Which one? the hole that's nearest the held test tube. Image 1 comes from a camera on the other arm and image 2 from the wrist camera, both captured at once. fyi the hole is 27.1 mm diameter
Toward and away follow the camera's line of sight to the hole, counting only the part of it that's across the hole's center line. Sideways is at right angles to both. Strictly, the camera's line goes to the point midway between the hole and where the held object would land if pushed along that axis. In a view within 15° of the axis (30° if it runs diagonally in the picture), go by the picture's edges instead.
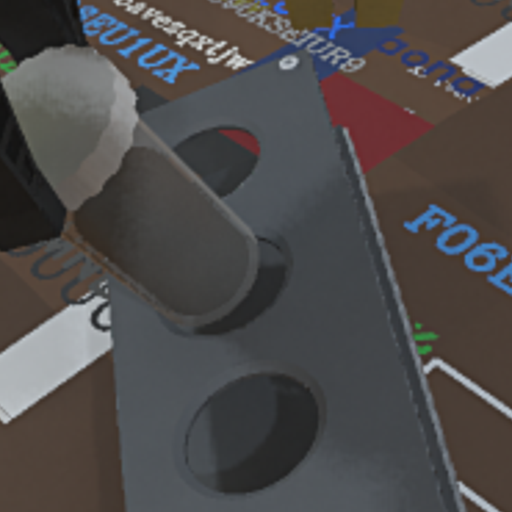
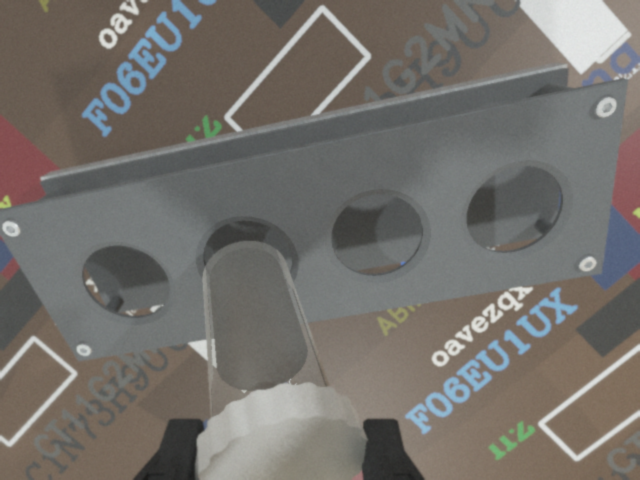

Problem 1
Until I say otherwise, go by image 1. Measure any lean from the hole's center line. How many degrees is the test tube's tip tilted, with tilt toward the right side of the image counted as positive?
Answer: 11°

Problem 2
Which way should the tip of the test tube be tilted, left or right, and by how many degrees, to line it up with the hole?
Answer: Left, 11 degrees

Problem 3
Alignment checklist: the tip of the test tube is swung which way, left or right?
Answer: right

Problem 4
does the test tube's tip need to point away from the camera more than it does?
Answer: no

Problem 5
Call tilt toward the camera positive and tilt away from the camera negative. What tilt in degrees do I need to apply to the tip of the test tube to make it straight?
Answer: +10°

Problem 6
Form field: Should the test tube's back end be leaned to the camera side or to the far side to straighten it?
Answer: The back end should be leaned 10° to the far side.

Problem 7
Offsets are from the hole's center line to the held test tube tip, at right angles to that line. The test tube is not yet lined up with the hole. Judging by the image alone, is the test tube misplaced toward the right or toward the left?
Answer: Toward the left

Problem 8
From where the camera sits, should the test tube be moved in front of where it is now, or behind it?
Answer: in front

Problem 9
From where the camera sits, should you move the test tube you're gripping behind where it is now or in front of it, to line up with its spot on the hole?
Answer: In front

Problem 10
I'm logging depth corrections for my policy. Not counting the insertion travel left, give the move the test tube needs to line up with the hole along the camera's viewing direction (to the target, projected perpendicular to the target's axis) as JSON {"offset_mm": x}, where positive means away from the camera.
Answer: {"offset_mm": -1.3}
